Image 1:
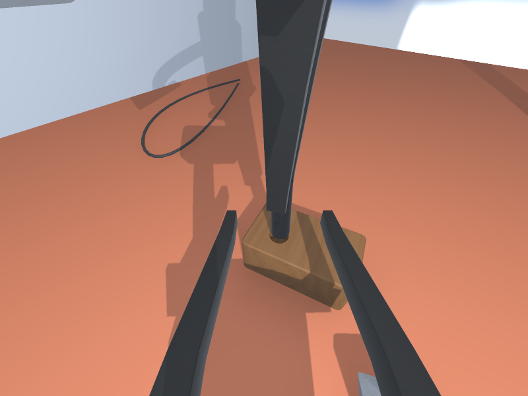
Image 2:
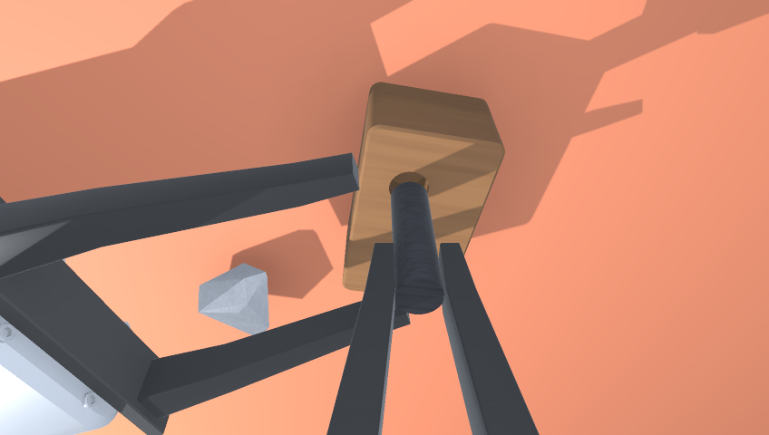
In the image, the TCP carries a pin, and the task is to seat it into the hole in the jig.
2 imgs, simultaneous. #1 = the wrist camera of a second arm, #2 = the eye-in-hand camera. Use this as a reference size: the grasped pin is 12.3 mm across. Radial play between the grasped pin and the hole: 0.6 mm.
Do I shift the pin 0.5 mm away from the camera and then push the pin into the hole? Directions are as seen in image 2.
No. That move goes the wrong way. Swing the pin's back end 4° away from the camera, pivoting on its leading end. Move the pin 0.5 mm toward the camera. Then guide it straight in.
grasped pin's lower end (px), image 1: (280,231)
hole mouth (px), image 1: (279,235)
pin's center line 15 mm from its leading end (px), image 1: (280,216)
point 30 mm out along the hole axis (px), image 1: (283,205)
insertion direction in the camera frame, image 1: [-0.03, 0.70, 0.71]
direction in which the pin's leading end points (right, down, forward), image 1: [0.03, 0.73, 0.69]
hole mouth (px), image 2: (408,188)
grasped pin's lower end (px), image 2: (409,197)
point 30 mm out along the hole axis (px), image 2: (413,250)
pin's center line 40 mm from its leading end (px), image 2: (418,283)
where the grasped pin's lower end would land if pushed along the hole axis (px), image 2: (408,189)
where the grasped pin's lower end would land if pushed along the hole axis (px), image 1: (279,235)
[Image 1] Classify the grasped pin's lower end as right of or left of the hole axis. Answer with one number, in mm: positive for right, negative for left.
0.5
